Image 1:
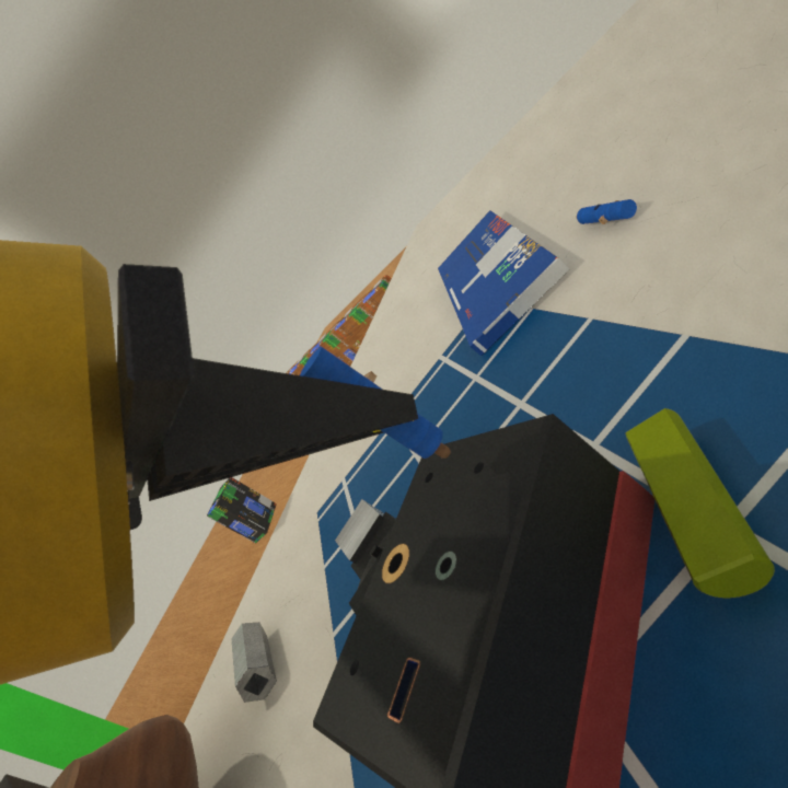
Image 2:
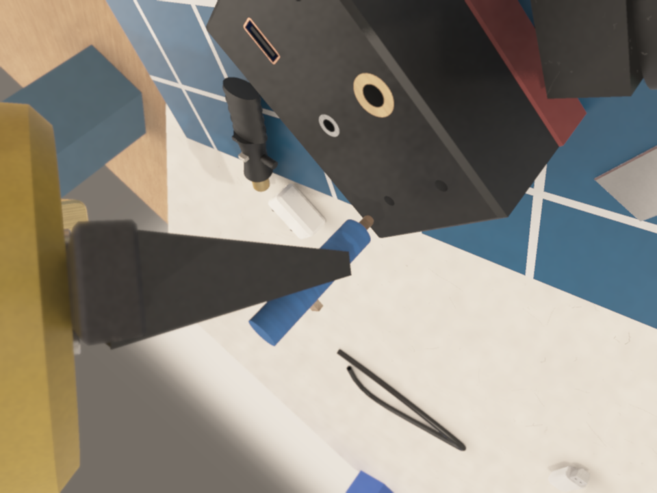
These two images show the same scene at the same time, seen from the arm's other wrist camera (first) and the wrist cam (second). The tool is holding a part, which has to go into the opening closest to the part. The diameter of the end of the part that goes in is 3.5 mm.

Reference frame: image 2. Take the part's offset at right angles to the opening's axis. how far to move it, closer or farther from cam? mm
farther, 2.3 mm

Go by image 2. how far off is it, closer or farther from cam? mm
closer, 2.3 mm

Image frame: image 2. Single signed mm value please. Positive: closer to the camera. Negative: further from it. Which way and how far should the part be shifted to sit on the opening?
-2.3

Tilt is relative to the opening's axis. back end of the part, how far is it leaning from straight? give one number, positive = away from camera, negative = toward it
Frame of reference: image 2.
-2°

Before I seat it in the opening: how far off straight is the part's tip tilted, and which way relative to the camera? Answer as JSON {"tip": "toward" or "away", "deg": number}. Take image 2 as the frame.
{"tip": "away", "deg": 2}
